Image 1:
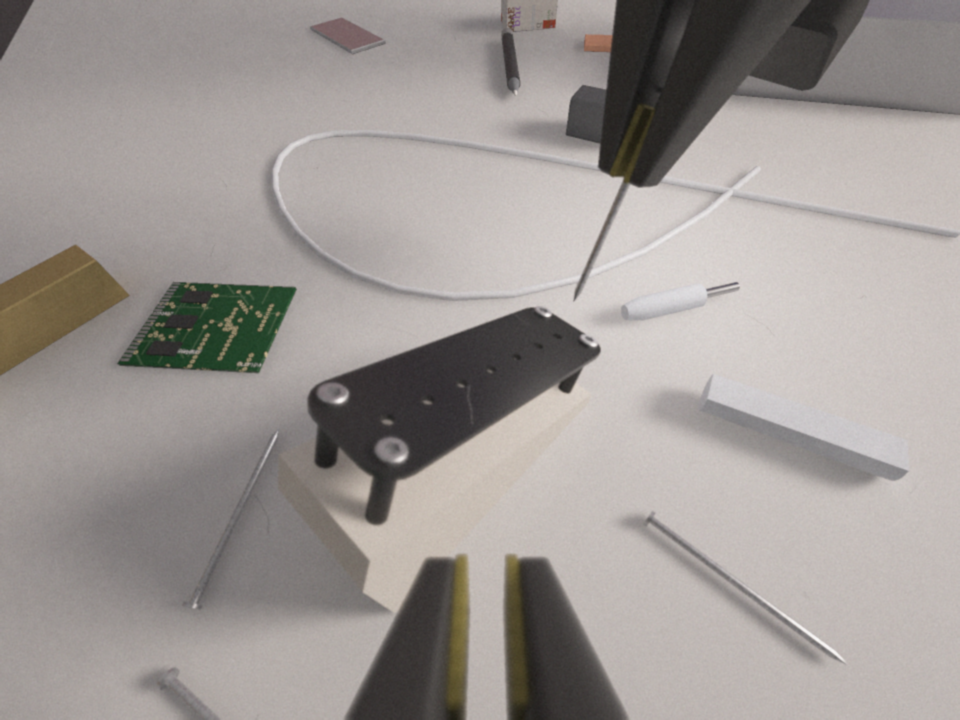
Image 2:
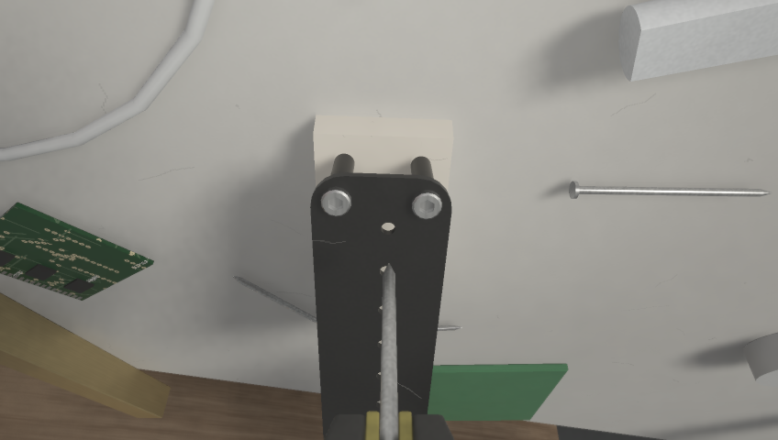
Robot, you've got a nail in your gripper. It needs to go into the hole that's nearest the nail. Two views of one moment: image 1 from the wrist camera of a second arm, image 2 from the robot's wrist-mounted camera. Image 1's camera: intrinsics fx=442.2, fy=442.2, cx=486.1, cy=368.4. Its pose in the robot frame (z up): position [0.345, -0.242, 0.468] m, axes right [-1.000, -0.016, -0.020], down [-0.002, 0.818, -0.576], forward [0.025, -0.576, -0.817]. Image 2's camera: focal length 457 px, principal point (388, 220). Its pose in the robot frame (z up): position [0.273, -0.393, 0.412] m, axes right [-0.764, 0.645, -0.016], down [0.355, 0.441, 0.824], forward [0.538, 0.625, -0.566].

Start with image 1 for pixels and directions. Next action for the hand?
It's lined up and straight, so guide it straight in.
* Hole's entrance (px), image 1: (557, 336)
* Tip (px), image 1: (573, 301)
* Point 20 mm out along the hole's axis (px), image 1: (582, 280)
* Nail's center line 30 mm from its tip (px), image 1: (617, 202)
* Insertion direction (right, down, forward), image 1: [-0.27, 0.78, 0.56]
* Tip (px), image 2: (389, 263)
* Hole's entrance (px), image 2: (388, 228)
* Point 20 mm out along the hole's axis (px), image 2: (388, 287)
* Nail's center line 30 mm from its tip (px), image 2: (389, 395)
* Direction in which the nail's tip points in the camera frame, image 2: [0.00, -0.50, 0.86]
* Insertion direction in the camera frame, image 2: [0.00, -0.50, 0.86]
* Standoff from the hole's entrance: 12.9 mm
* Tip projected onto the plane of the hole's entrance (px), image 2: (389, 228)
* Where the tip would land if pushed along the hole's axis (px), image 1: (557, 336)

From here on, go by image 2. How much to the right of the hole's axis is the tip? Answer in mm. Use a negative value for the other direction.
+0.2

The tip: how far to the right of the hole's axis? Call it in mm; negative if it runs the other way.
+0.2
